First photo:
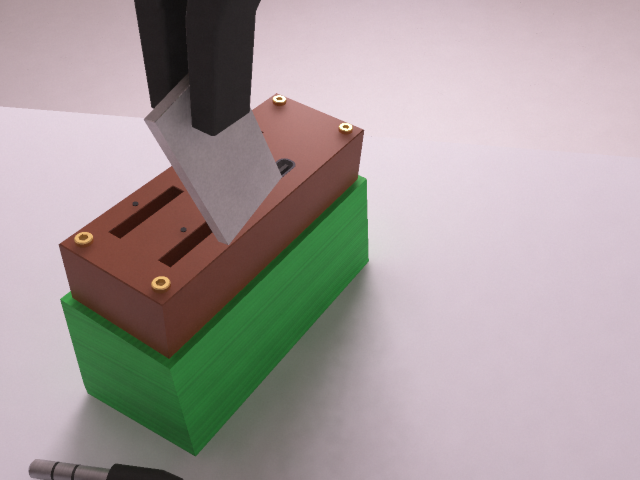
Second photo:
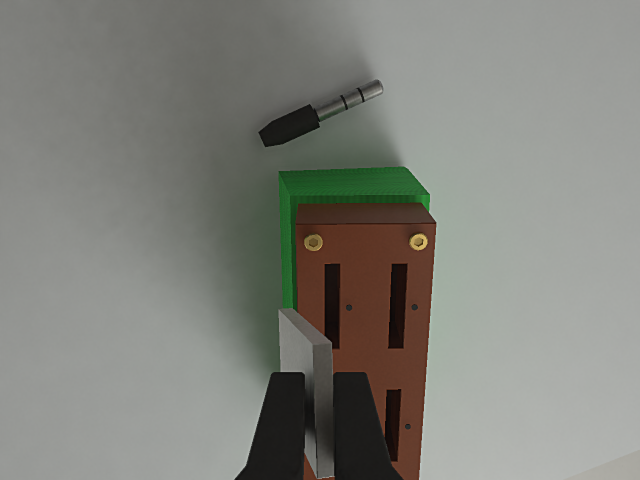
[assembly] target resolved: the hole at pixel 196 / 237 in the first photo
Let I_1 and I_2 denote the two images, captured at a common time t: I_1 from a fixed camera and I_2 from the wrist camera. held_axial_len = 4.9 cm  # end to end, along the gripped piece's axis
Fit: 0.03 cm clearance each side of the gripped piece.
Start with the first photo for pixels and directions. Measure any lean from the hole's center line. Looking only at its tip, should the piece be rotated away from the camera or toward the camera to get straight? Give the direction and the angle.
Toward the camera, 4°
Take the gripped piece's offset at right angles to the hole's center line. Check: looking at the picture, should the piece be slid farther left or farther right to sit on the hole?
Farther left
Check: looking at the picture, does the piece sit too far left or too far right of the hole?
Too far right
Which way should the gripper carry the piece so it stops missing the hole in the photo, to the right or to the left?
It should carry it to the left.
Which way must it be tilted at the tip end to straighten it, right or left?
left
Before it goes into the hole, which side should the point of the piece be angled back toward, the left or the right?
It should be angled back toward the left.
